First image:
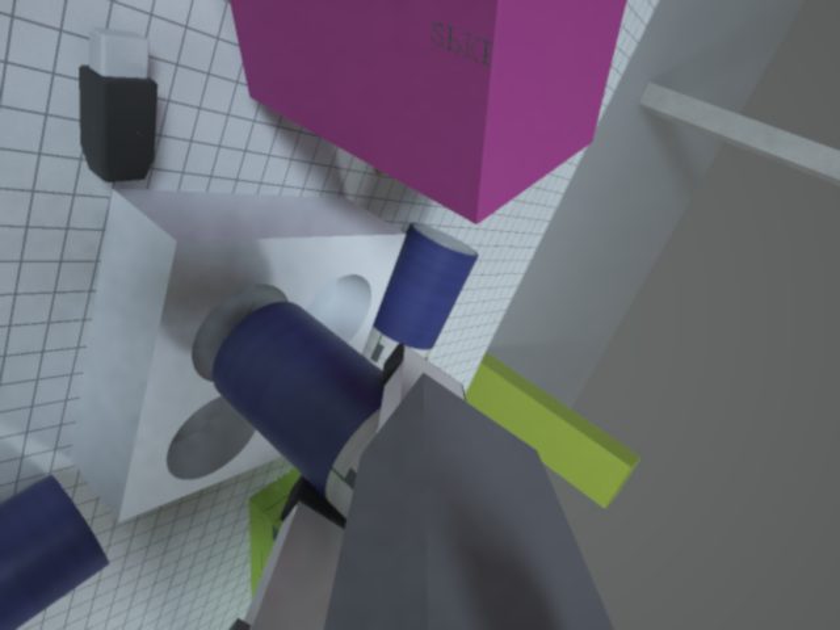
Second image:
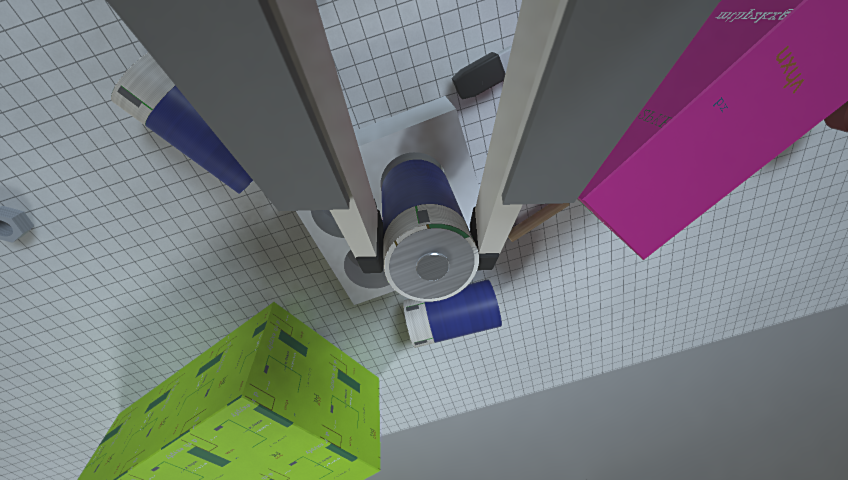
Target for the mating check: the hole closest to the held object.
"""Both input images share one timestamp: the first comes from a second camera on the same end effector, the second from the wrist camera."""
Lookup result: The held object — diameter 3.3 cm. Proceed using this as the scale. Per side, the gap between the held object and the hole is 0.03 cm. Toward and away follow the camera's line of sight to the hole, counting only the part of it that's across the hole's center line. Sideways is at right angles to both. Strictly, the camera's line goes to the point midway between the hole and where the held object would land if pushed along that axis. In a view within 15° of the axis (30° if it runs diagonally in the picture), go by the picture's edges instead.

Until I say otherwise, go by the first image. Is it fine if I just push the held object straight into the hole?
Yes. It's lined up and straight, so push it straight in.
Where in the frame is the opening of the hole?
(244, 334)
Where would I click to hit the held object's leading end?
(262, 350)
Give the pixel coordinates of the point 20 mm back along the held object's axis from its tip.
(308, 390)
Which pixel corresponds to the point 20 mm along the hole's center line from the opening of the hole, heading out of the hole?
(287, 372)
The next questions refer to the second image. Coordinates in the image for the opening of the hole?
(413, 184)
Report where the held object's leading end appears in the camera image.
(415, 191)
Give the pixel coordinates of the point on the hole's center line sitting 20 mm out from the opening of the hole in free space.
(417, 201)
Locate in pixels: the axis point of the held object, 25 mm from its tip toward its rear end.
(421, 216)
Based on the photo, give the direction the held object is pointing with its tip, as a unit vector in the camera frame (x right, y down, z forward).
[-0.12, -0.51, 0.85]
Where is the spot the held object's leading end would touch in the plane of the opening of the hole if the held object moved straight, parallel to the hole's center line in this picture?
(413, 184)
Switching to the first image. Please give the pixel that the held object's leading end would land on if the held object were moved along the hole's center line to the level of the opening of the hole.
(244, 334)
